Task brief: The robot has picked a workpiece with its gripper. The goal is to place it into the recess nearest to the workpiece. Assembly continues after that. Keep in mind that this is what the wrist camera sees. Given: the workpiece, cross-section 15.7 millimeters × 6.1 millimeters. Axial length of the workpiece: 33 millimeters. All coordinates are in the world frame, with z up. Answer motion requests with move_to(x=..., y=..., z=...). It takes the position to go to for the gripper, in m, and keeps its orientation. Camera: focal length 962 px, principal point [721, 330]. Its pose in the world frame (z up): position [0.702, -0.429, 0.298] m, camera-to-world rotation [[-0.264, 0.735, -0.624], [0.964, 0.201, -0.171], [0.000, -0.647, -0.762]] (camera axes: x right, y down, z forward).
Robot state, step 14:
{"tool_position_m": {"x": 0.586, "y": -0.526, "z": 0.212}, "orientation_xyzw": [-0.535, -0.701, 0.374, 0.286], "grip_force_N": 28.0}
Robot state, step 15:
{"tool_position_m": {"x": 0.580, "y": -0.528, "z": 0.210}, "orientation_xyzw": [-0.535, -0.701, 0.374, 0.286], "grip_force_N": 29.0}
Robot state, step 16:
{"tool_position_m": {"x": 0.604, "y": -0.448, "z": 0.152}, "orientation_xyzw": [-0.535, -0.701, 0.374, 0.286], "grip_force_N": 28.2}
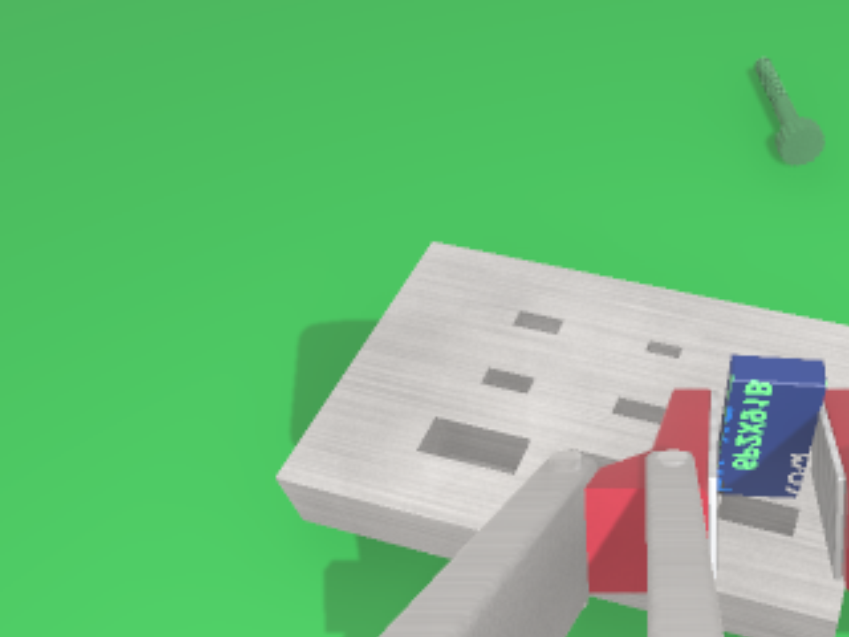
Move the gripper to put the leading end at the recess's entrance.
move_to(x=0.600, y=-0.448, z=0.134)
